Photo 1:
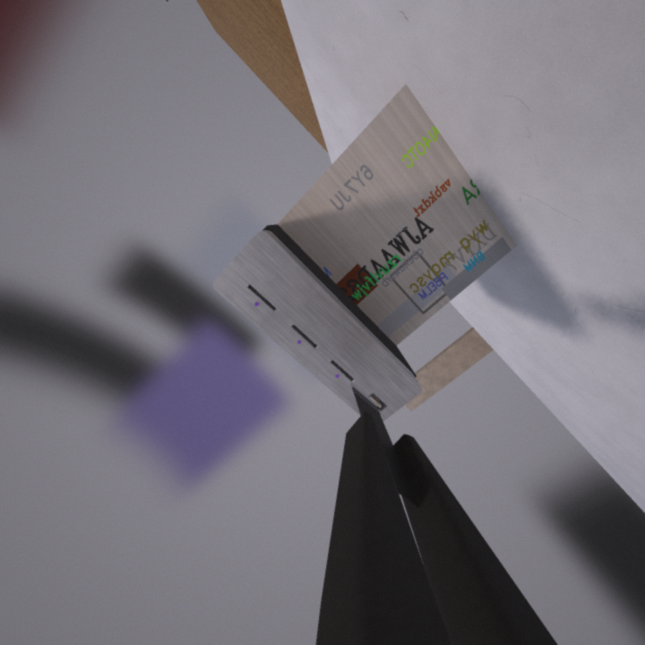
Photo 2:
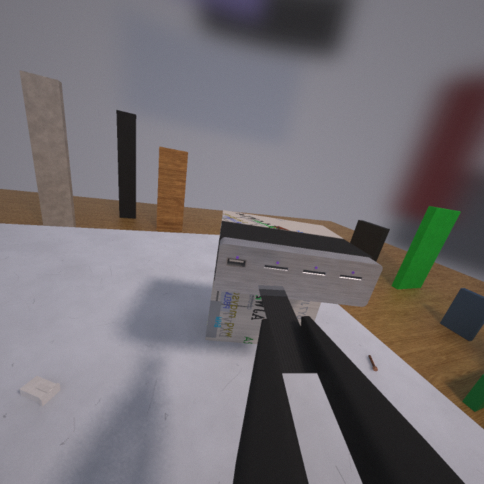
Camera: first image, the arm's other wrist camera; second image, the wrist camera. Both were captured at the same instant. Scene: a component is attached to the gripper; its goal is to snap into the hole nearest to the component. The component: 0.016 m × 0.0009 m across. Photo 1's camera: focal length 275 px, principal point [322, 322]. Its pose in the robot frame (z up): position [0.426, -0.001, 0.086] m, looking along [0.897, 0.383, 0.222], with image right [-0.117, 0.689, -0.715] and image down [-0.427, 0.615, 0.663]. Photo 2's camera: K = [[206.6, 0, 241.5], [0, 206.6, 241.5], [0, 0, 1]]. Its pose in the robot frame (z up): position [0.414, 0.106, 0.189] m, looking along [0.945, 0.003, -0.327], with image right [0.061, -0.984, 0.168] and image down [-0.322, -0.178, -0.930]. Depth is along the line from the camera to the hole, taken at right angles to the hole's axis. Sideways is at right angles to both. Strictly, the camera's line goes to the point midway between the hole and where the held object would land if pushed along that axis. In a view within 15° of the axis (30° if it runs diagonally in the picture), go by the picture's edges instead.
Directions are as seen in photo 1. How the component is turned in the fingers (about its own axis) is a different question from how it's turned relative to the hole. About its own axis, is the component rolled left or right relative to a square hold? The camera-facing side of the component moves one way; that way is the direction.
right

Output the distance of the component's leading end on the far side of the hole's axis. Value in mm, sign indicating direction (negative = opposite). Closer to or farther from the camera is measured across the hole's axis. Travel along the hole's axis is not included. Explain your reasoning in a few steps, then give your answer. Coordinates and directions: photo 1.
Photo 1: tip at [363, 393], hole at [342, 371]
Photo 2: tip at [270, 286], hole at [276, 267]
Let g be the gap along the axis, d the offset away from photo 1's camera, and s the offset to the right in photo 1
s ≈ 7.4 mm
In photo 1 it looks 11.8 mm out along the axis: 0.51 g + 0.86 d - 0.04 s = 11.8
In photo 2 it looks 8.8 mm out along the axis: 0.5 g - 0.79 d + 0.35 s = 8.8
Solving: g = 17.9 mm, d = 3.5 mm
Answer: 3.5

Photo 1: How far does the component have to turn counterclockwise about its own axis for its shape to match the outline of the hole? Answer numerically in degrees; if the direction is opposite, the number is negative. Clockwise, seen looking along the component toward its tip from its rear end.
-2

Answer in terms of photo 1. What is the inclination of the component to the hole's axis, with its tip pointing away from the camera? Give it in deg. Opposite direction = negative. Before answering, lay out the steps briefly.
Tip at [363, 393]
50 mm back along its center line: [395, 479]
If it were straight, that would be at [390, 489]
The difference has a component of 8.3 px closer to the camera
At about 2.38 px/mm, that's 8.3 / 2.38 = 3.5 mm
Its rear end leans asin(3.5 / 50) = 4° that way, so its tip points farther from the camera
Answer: 4

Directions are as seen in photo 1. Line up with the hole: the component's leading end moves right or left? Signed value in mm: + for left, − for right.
7.4

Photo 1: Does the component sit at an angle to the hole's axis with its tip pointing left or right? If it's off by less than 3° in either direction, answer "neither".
neither
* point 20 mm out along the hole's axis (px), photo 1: [346, 393]
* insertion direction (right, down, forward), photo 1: [-0.03, -0.35, 0.94]
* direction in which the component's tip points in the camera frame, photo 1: [-0.05, -0.27, 0.96]
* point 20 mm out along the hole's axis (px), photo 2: [283, 282]
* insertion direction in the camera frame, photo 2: [-0.06, -0.34, 0.94]
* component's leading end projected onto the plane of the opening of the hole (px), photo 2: [265, 272]
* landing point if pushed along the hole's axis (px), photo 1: [357, 373]

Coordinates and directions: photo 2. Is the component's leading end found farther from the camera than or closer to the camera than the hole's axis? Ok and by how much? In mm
farther, 0.3 mm
